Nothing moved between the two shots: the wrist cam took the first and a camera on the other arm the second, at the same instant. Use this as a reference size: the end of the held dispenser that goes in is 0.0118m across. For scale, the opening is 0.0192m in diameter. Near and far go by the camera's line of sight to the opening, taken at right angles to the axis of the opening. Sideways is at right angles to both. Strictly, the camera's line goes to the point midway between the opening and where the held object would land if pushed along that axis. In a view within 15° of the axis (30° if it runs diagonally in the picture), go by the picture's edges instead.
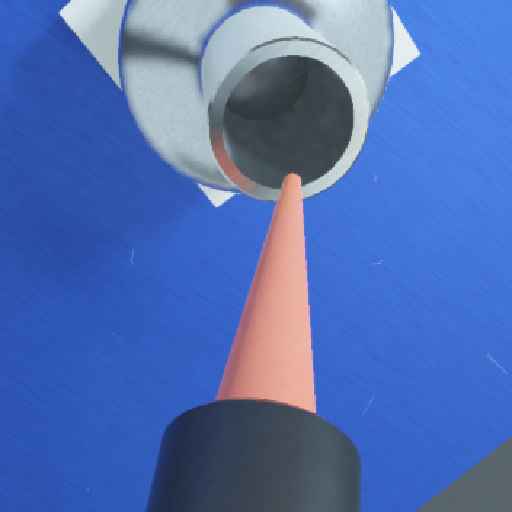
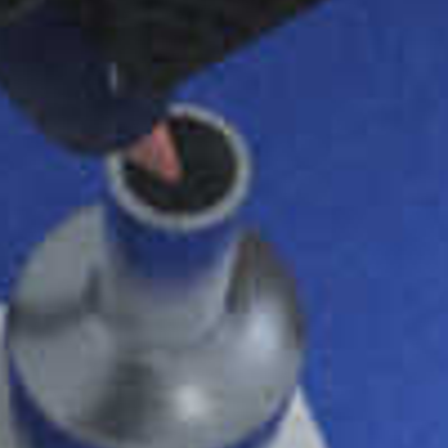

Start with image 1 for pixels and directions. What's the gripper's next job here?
Swing the held dispenser's rear end 17.6° right and 13.3° to the near side, pivoting on its tip. Move the held dispenser 0.3 cm right and 0.6 cm to the near side. Then slide it straight in.
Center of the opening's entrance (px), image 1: (287, 125)
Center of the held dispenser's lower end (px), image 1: (292, 180)
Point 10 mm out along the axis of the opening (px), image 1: (296, 142)
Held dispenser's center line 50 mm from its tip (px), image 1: (254, 490)
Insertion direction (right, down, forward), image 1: [0.02, -0.51, 0.86]
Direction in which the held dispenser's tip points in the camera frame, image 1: [0.18, -0.76, 0.63]
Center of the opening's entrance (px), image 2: (178, 164)
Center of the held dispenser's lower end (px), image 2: (171, 173)
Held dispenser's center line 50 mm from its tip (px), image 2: (93, 71)
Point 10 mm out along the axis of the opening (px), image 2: (183, 131)
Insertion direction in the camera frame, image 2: [0.00, 0.43, 0.90]
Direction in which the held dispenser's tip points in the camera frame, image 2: [0.27, 0.17, 0.95]
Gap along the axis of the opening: 0.7 cm
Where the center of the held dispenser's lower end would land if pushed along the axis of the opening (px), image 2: (168, 195)
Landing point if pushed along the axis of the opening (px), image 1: (286, 166)
